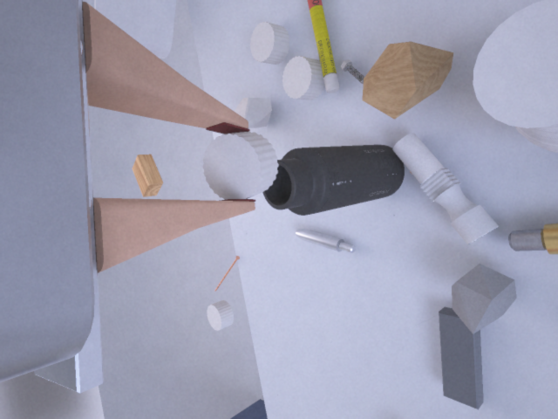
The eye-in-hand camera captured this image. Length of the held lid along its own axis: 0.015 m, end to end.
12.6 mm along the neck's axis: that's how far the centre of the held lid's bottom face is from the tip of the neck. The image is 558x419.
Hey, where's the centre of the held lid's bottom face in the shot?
(249, 163)
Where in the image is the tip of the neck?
(276, 185)
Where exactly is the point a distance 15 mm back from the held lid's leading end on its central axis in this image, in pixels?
(231, 168)
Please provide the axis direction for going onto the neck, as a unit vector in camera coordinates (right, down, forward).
[0.74, -0.13, 0.66]
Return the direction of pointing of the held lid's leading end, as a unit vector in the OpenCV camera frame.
[0.44, -0.23, 0.87]
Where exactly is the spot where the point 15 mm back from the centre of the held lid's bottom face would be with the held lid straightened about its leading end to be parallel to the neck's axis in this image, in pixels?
(221, 165)
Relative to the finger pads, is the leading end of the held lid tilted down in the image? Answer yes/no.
No
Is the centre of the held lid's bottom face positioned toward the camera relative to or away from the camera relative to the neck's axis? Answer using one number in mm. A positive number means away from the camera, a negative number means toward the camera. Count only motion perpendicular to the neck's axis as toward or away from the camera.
+2
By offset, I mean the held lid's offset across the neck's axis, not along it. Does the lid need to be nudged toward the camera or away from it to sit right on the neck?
Toward it
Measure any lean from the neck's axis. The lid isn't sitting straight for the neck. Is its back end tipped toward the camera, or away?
Toward
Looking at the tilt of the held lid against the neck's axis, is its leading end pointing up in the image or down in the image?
Up
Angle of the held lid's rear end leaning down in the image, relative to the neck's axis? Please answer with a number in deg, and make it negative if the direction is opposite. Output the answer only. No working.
+6.4
